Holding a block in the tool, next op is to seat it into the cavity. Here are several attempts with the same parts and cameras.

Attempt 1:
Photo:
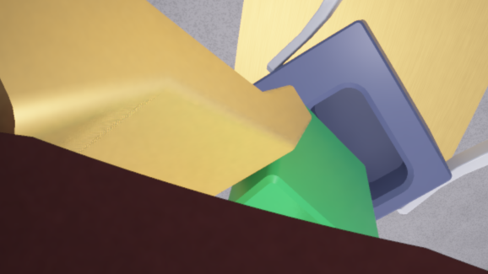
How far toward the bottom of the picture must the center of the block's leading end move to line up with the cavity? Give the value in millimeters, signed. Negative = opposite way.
+11
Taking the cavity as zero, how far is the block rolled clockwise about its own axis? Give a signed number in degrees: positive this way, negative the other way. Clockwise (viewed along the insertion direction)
-9
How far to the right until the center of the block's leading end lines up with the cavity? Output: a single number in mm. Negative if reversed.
+12
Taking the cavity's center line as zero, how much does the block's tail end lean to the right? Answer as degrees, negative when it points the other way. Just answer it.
+6

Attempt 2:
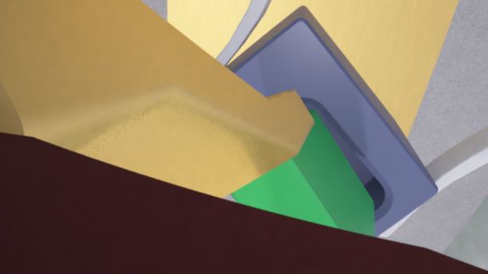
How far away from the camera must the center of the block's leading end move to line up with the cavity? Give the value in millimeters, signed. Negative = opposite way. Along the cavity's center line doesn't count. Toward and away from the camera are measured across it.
+3
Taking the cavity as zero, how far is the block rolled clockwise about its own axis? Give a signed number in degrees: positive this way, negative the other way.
+6
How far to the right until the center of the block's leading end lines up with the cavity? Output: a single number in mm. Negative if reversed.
-1
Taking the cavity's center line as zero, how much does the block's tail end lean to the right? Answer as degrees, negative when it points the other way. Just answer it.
-7

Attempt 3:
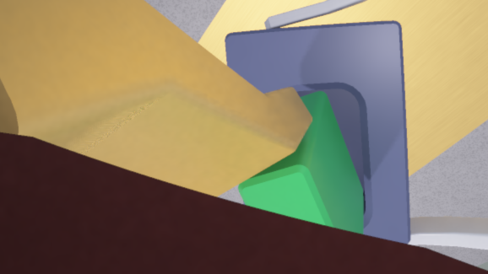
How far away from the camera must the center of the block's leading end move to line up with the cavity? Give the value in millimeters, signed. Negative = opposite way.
+4
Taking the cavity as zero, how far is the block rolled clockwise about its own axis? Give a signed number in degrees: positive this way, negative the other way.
-15
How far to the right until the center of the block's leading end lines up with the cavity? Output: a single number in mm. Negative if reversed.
+1
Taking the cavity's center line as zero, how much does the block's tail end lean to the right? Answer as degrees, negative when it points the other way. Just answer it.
+3

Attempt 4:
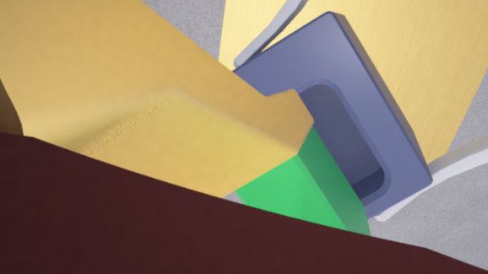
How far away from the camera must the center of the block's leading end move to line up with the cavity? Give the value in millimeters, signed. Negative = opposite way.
-2
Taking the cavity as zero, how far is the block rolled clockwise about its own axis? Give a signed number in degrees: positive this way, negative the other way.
0
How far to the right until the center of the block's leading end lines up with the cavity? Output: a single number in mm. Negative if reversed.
+2
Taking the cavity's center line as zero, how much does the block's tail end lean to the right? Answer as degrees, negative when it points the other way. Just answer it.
+3

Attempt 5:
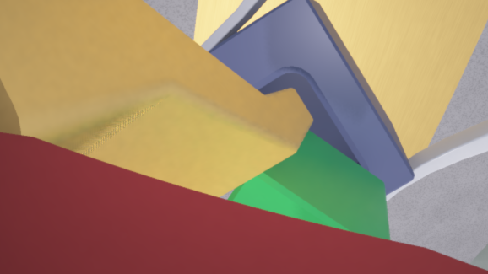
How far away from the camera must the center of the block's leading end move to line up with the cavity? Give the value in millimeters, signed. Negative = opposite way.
-3
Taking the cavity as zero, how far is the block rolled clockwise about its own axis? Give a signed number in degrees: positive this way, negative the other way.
-23
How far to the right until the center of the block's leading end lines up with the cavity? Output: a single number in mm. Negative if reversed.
-8
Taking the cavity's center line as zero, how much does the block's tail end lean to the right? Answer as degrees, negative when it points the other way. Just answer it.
-3

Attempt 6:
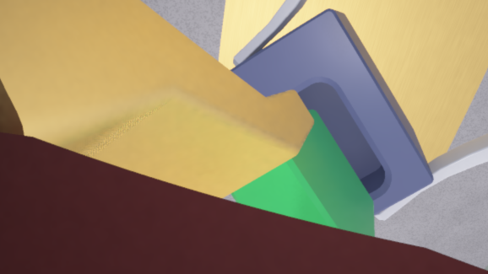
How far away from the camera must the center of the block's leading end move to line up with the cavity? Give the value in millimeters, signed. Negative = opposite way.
0
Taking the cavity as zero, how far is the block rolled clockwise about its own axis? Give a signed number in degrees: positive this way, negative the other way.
0
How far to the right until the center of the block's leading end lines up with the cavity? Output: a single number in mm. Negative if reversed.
0
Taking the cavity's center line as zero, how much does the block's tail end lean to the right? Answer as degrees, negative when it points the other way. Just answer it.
0

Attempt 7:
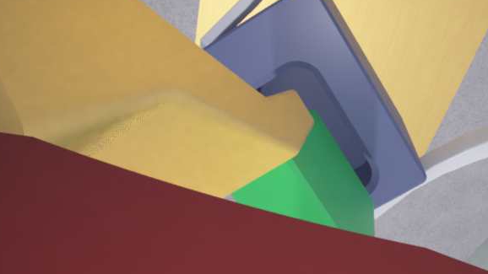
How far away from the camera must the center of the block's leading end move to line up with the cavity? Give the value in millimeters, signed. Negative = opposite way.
-5
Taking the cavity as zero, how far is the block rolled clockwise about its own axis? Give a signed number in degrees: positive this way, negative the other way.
-1
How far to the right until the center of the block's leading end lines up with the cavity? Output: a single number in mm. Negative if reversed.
-5
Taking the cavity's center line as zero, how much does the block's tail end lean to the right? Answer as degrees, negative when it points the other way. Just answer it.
-2
